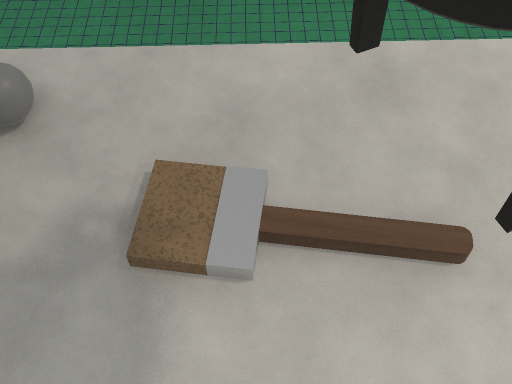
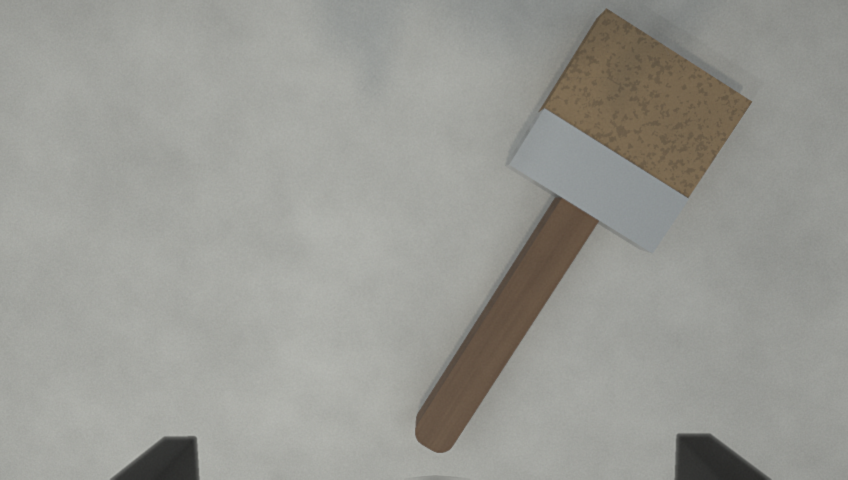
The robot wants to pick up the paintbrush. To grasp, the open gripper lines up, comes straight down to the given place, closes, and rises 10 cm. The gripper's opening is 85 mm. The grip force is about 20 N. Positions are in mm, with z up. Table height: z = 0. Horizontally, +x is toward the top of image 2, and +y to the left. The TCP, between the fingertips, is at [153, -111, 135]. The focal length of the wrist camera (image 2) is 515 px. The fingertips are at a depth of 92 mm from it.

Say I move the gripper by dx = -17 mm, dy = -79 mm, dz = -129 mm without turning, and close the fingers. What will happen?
A finger hits the paintbrush on the way in.
